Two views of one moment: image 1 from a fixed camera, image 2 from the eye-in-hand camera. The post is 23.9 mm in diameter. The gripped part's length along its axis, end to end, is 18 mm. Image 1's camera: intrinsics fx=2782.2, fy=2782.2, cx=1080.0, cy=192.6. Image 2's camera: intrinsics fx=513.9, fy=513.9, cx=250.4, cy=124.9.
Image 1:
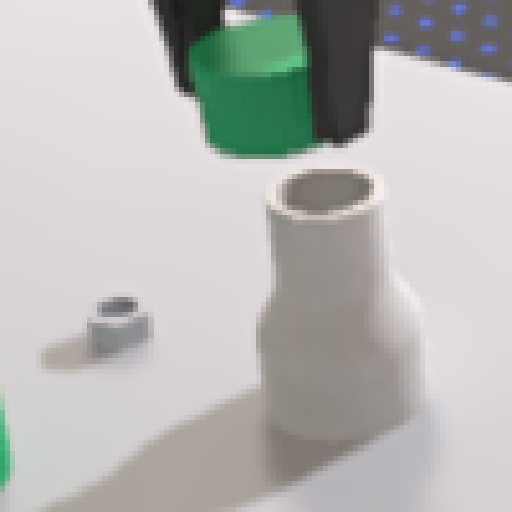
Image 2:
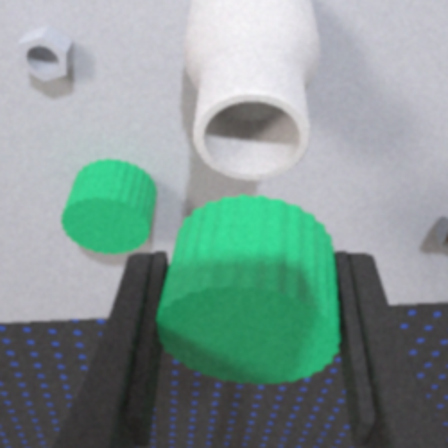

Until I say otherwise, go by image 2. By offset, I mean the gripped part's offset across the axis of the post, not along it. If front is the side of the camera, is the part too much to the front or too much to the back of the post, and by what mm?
Too much to the back, 10.3 mm.

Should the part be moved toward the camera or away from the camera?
toward the camera

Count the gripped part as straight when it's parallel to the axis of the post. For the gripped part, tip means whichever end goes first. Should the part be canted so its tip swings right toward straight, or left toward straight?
Left
